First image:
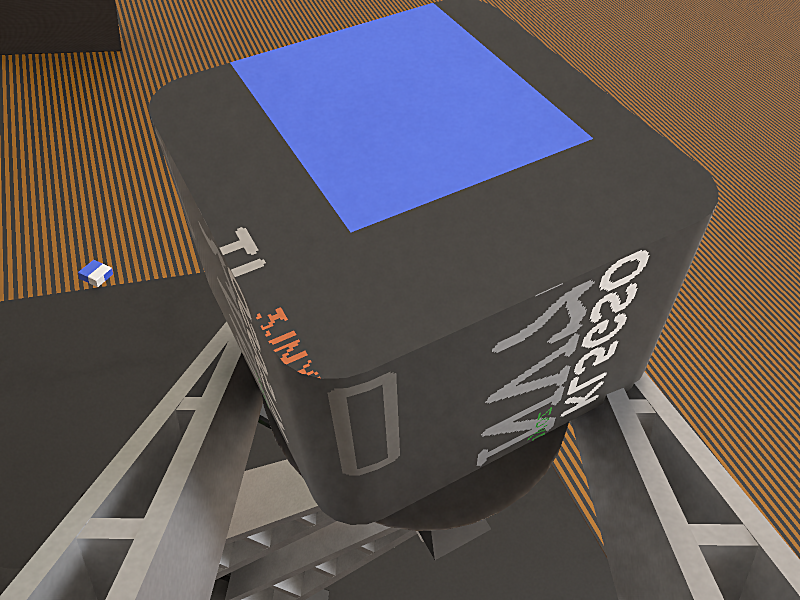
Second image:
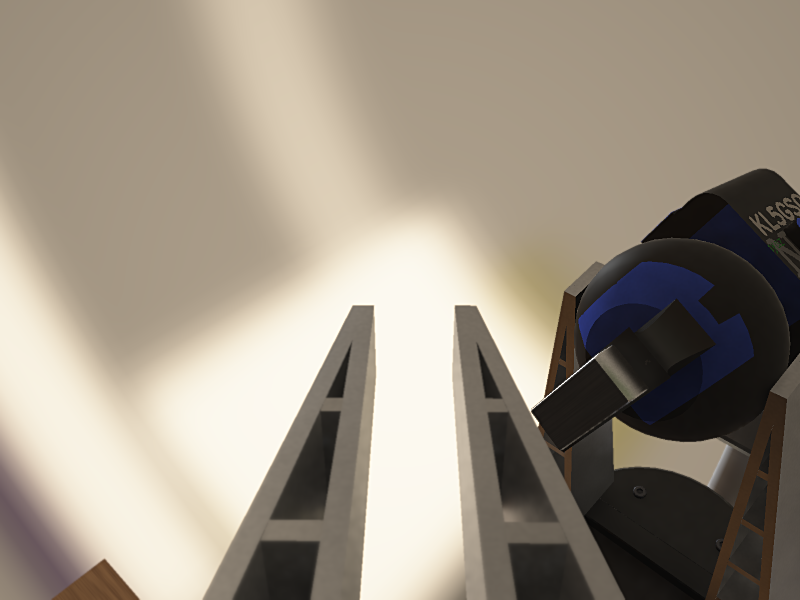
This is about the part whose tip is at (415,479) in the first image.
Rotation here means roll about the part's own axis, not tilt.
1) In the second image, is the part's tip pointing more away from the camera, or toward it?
toward

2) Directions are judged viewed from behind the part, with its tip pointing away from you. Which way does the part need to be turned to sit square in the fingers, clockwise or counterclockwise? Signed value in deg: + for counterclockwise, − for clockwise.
-29.2

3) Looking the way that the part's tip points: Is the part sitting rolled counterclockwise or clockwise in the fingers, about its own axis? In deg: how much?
29.2 degrees counterclockwise
